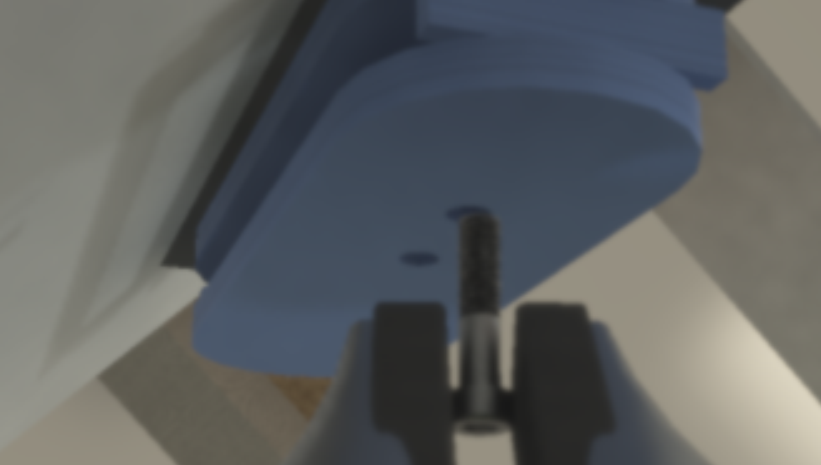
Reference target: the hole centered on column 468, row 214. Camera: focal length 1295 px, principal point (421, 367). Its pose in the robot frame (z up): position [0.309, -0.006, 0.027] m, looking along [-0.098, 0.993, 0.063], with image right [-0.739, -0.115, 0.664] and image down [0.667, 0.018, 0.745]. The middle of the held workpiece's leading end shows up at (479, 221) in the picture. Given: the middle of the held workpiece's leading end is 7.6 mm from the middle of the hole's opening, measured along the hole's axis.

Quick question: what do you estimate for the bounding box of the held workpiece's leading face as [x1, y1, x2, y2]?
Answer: [458, 211, 501, 230]

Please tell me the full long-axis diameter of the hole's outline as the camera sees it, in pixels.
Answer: 46 px

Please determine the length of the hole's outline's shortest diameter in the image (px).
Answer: 17 px

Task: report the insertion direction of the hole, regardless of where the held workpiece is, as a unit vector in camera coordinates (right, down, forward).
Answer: [0.00, -0.97, 0.25]

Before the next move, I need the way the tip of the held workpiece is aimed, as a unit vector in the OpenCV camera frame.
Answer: [0.01, -0.95, 0.32]

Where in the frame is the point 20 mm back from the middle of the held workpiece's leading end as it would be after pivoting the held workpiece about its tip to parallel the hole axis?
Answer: (482, 432)

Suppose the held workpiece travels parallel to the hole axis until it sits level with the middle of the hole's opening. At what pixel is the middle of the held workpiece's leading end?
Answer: (478, 144)

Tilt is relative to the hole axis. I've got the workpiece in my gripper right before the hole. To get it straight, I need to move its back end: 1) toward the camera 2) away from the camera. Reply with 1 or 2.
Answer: 2

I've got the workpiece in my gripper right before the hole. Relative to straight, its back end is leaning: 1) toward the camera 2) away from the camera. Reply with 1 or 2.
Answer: 1

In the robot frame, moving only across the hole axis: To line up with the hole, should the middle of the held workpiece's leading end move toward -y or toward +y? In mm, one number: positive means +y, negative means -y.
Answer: 17.6

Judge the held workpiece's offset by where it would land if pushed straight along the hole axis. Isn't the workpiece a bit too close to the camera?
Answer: Yes

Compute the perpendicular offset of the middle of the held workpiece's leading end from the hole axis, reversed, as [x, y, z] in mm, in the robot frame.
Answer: [1.5, 17.6, 4.2]

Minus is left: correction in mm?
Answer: -1.1 mm

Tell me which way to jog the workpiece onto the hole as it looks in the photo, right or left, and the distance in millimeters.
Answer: Left, 1.1 millimeters

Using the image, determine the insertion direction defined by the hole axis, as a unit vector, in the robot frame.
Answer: [-0.67, 0.23, -0.71]
